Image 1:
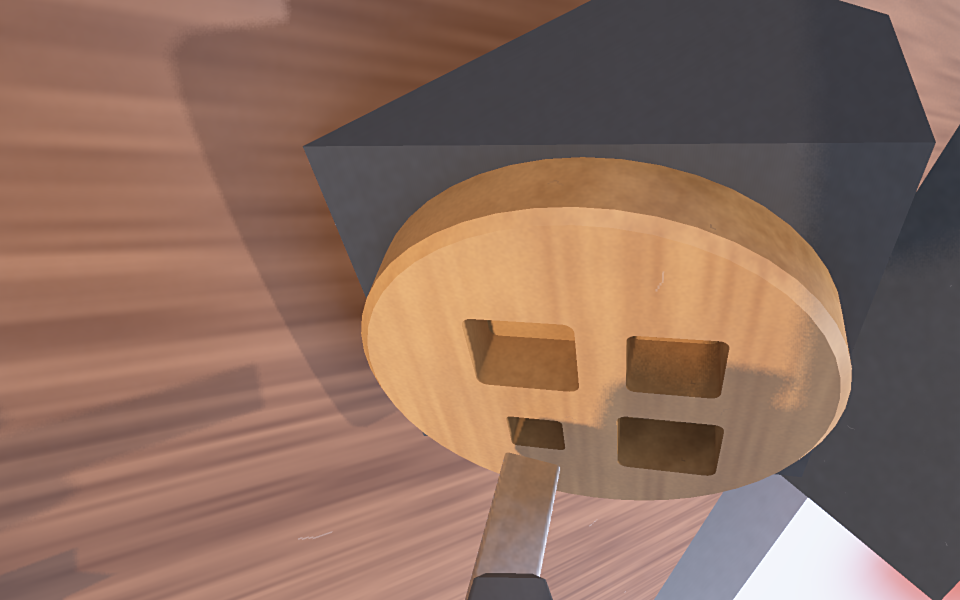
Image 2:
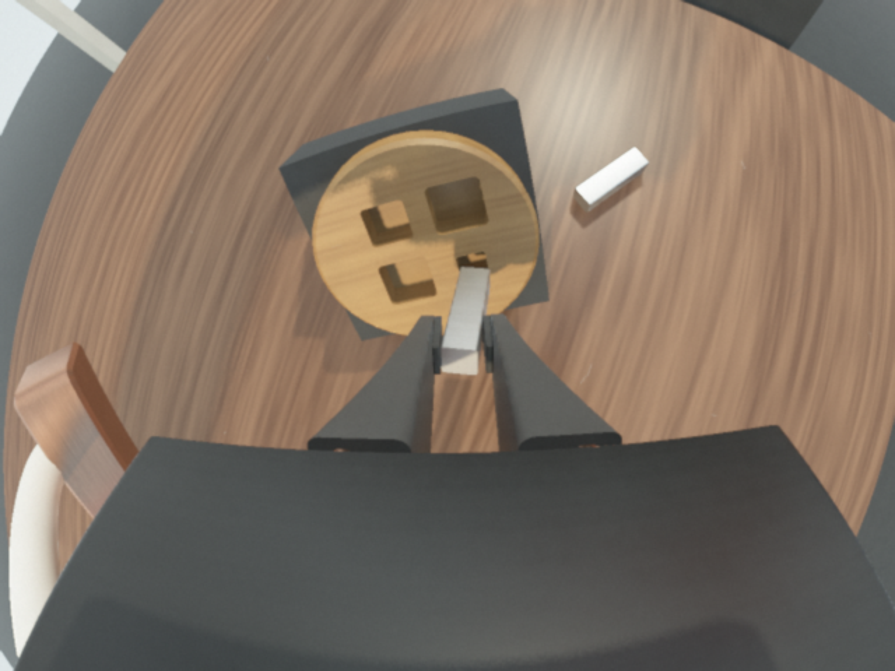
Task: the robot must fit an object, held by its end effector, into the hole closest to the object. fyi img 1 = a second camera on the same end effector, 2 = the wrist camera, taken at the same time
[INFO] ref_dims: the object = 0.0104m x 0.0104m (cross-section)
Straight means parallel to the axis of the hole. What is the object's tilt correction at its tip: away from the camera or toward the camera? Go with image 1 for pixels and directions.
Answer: The tip needs 12° toward the camera.

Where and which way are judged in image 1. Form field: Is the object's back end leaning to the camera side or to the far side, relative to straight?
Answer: The back end leans 12° to the camera side.

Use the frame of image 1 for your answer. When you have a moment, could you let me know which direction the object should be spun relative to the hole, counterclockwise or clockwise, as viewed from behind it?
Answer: Counterclockwise

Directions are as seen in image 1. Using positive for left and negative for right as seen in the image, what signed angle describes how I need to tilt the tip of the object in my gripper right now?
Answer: 2°
